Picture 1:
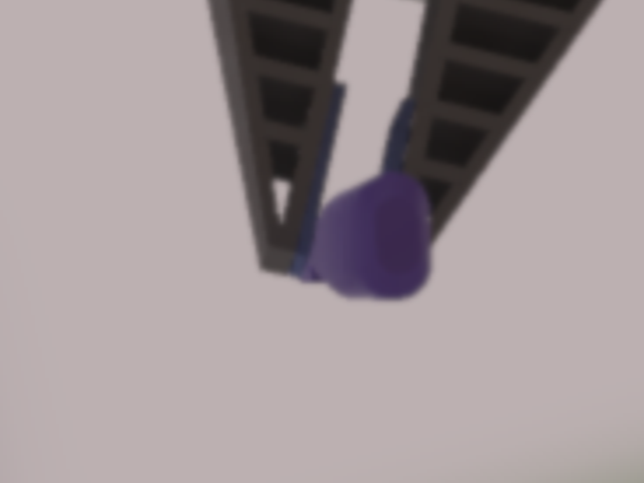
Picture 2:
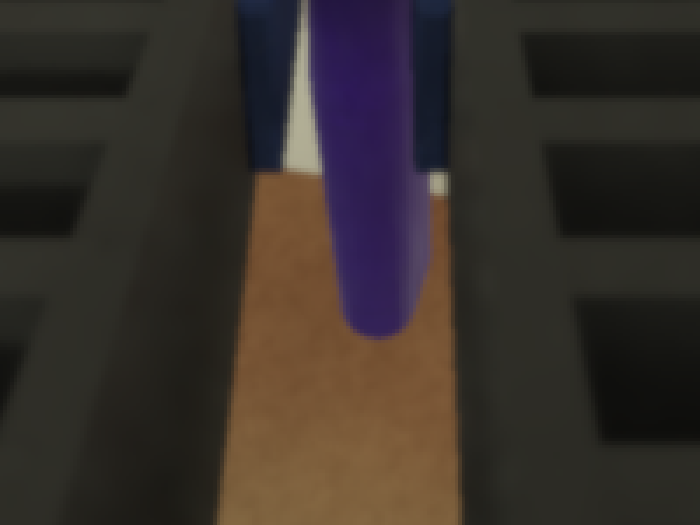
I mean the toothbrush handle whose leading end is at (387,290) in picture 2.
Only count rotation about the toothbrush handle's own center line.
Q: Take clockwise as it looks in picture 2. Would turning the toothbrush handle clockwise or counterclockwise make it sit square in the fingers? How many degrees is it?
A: 17 deg counterclockwise
